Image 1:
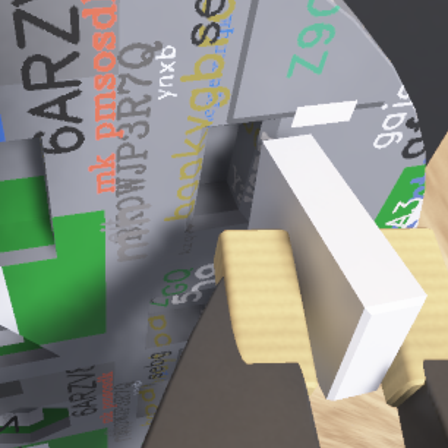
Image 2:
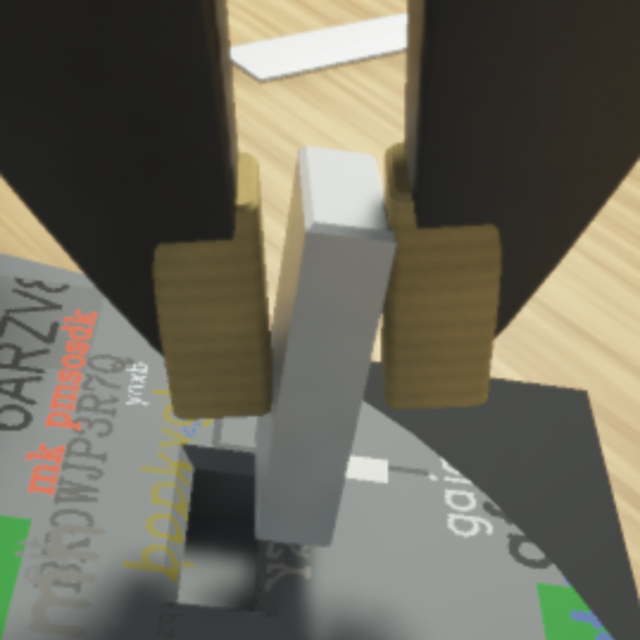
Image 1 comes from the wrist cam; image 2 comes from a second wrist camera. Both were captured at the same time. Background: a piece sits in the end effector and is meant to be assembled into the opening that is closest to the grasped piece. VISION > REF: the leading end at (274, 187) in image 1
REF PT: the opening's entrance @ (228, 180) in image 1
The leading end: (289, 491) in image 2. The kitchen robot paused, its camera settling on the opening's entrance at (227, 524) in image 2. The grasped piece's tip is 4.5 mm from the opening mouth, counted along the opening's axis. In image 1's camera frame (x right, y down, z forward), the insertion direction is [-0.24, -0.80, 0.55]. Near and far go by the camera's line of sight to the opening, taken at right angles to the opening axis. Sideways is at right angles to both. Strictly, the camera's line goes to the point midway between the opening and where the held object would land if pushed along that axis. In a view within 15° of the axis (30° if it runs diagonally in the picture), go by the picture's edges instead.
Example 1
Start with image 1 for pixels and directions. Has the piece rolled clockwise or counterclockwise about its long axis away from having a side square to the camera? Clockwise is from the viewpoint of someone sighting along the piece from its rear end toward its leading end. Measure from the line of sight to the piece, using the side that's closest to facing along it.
Clockwise
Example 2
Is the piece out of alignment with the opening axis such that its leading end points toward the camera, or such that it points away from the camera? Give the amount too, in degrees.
7 degrees away
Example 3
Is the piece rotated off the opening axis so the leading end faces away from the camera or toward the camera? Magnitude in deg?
7 degrees away
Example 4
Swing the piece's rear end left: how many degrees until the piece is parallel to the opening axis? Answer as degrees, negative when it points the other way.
3
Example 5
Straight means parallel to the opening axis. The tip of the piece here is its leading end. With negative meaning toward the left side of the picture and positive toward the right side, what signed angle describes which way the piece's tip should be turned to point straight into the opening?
+3°
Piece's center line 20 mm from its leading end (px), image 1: (325, 273)
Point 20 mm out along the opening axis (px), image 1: (268, 274)
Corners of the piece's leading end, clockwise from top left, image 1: (264, 141), (303, 135), (283, 225), (249, 231)
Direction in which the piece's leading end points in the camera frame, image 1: [-0.24, -0.71, 0.66]
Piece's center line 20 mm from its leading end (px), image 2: (318, 330)
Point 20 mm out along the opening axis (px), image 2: (249, 384)
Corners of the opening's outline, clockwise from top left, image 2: (195, 456), (270, 465), (263, 600), (179, 589)
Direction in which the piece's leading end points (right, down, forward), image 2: [-0.13, 0.76, 0.63]
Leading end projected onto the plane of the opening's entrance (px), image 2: (283, 519)
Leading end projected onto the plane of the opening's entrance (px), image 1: (265, 168)
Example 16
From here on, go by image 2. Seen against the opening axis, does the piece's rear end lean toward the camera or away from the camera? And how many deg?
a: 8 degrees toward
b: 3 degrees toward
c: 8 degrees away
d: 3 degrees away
c
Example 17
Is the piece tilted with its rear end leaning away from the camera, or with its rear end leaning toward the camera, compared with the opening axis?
Away
